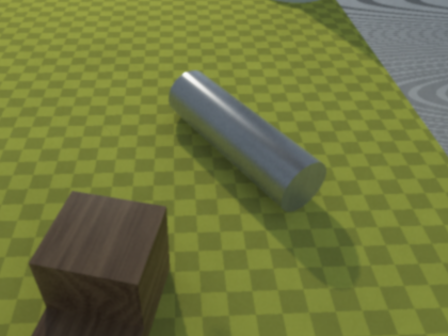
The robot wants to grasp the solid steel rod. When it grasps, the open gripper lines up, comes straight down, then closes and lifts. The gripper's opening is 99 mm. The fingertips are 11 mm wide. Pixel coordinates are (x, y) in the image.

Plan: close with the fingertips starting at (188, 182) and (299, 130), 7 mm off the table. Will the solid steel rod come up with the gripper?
Yes.
